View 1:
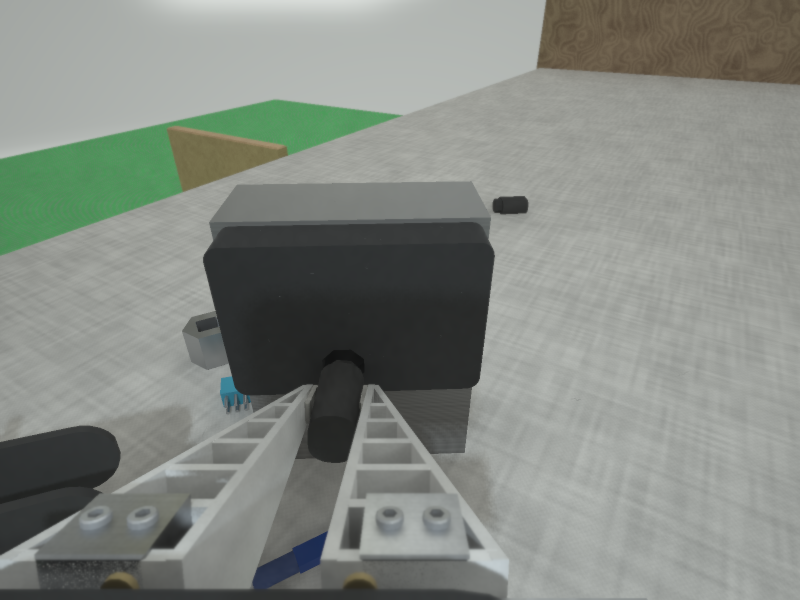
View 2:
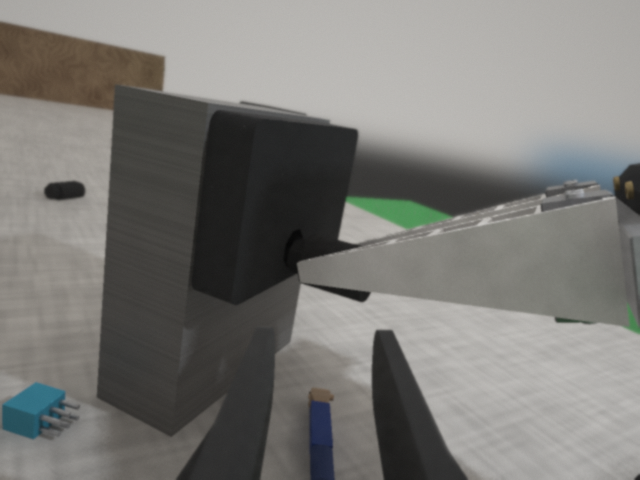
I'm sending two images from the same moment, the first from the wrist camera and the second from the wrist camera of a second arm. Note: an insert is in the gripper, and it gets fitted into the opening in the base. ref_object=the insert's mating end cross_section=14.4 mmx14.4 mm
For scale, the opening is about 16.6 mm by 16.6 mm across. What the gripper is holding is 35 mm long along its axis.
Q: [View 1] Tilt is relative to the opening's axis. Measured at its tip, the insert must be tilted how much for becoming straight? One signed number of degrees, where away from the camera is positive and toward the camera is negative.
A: -2°
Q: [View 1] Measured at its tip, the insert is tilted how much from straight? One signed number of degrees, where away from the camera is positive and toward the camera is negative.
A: +2°
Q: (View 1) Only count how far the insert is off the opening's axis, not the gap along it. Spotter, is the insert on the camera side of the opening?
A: No
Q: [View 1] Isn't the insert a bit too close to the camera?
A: No
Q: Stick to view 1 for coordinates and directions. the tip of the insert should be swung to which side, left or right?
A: left
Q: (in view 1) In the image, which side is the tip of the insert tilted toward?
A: Right
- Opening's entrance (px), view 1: [343, 366]
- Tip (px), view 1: [343, 374]
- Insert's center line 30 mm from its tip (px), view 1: [334, 429]
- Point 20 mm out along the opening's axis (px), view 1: [340, 402]
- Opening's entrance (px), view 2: [293, 248]
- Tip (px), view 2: [295, 254]
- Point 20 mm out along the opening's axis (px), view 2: [334, 260]
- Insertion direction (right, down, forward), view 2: [-0.90, -0.27, 0.36]
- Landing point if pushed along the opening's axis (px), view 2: [292, 253]
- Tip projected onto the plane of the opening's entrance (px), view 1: [343, 371]
